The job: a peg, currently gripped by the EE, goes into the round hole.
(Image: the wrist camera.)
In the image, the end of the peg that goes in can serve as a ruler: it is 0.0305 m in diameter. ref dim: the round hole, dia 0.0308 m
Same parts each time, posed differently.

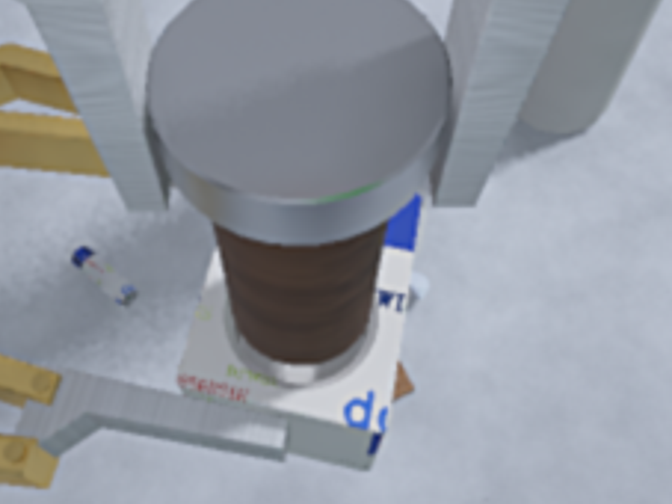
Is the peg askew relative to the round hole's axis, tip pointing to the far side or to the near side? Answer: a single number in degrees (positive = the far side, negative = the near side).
-0.5
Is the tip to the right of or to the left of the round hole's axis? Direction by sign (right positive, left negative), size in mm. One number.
0.0
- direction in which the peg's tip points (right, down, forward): [0.04, 0.54, 0.84]

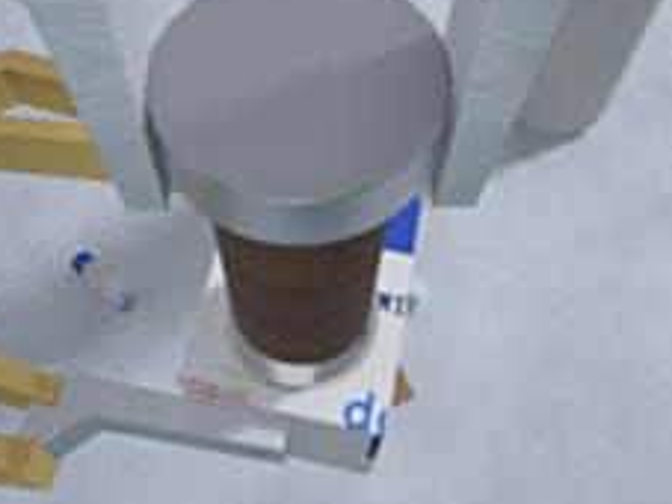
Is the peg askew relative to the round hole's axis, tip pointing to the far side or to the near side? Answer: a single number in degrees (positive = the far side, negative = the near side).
0.0
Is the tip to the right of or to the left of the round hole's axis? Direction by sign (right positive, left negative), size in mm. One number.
0.0
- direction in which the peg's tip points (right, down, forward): [0.04, 0.54, 0.84]

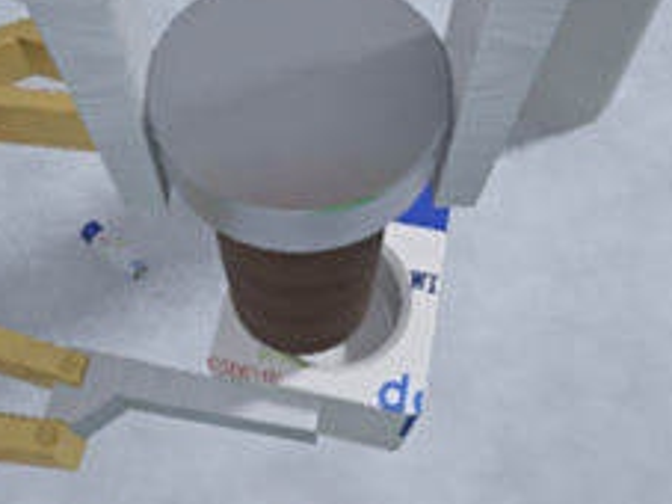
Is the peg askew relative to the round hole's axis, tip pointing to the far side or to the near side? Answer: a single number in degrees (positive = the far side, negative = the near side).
0.0
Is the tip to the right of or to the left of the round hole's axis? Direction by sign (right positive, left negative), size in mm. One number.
-7.0
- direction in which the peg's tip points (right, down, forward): [0.04, 0.50, 0.87]

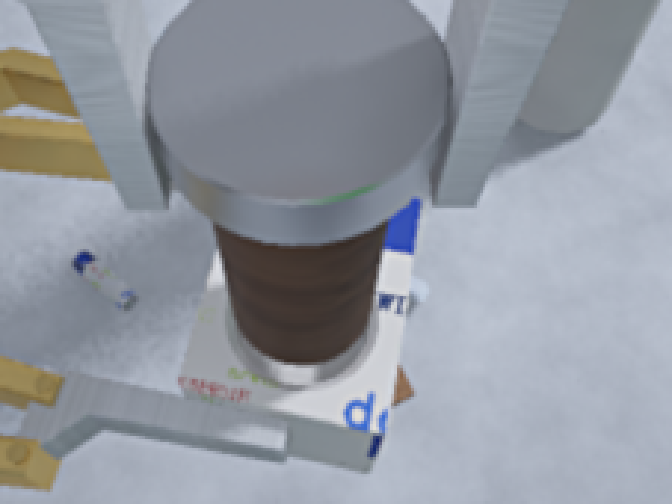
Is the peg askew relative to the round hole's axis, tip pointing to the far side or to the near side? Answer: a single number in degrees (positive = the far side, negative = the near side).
0.1
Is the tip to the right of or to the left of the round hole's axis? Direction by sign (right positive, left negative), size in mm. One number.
0.0
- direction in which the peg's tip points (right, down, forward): [0.04, 0.54, 0.84]

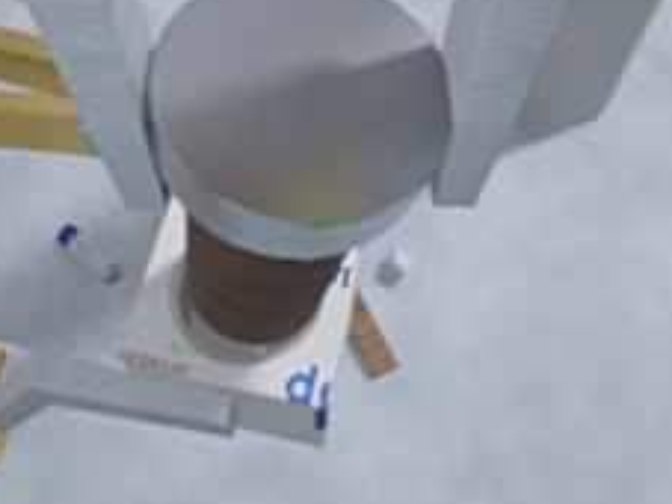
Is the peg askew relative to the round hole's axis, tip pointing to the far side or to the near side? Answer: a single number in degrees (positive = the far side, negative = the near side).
4.7
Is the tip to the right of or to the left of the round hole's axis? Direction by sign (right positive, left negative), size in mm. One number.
2.3
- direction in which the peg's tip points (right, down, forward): [-0.10, 0.46, 0.88]

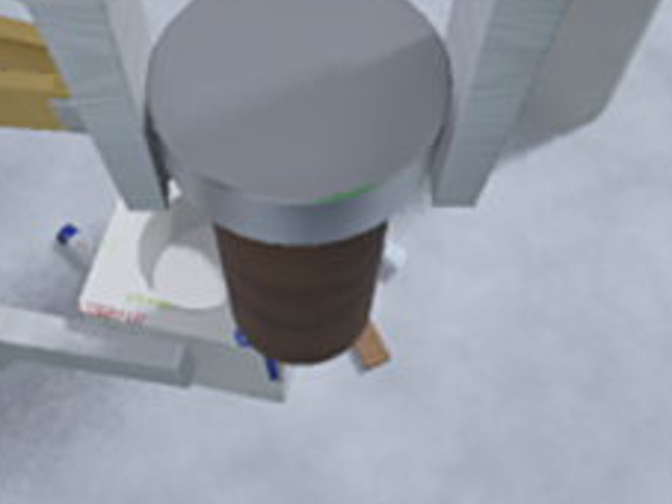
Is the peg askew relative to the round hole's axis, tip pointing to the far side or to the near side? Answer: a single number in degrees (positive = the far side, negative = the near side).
-0.2
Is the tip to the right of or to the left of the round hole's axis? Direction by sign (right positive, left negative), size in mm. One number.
18.8
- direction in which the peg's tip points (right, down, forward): [0.04, 0.54, 0.84]

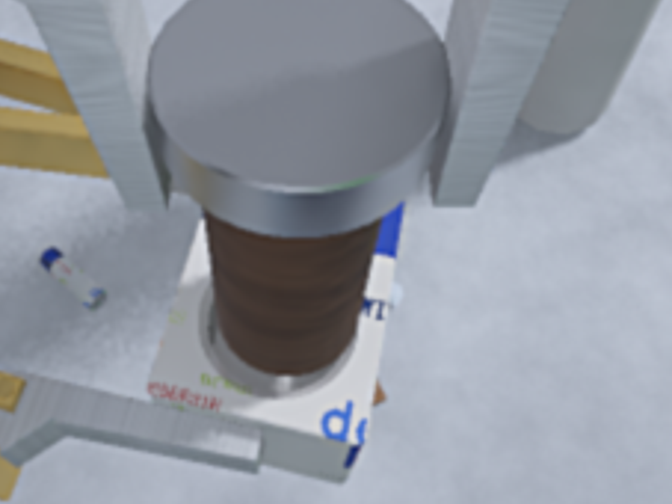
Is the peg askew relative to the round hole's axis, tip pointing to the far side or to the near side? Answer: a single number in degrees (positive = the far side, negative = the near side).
-2.7
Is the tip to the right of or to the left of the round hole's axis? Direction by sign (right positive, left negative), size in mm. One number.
1.9
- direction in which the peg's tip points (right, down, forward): [0.00, 0.58, 0.82]
